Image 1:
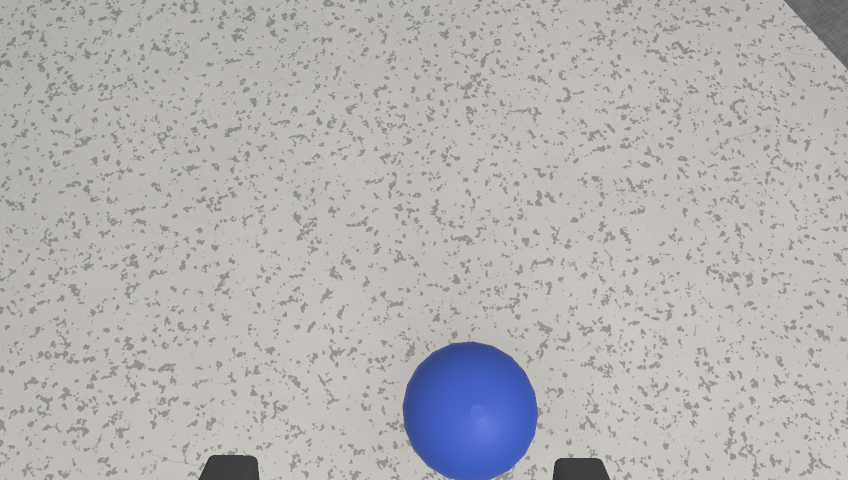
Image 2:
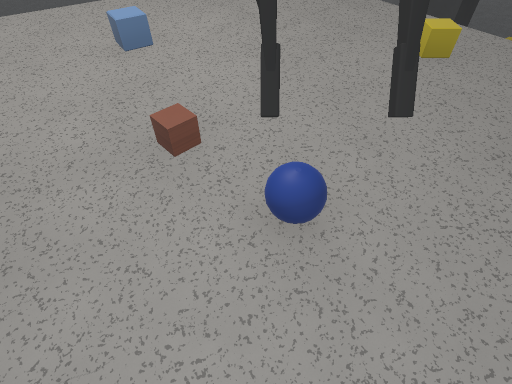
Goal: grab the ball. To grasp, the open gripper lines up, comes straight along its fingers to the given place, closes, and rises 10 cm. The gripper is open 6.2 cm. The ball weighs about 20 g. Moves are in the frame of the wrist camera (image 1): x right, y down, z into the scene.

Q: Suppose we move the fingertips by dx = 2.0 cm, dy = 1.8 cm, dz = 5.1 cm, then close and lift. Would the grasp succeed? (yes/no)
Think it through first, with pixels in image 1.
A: Open fingertips: (373, 467) and (580, 469)
Their height above the table: 1.5 cm
Way in: clear.
The fingers overlap it by 1.0 cm from their tips.
They meet a corner or a slope.
That's too steep for friction to hold.
Answer: no
